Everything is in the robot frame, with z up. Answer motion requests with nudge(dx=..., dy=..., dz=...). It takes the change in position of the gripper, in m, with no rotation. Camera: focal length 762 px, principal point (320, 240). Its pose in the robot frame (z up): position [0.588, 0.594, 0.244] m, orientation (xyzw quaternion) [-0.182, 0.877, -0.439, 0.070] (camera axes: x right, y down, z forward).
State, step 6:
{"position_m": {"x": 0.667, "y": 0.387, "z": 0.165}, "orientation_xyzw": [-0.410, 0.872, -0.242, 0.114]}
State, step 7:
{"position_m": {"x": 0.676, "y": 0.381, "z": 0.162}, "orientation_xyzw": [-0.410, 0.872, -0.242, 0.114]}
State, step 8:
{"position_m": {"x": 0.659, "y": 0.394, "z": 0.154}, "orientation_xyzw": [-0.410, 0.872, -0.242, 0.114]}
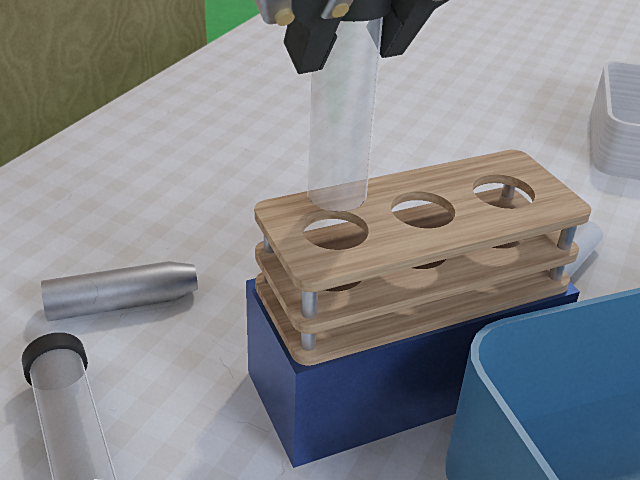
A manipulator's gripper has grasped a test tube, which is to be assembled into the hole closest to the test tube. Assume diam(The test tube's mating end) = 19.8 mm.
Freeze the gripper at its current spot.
nudge(dx=0.000, dy=0.000, dz=0.000)
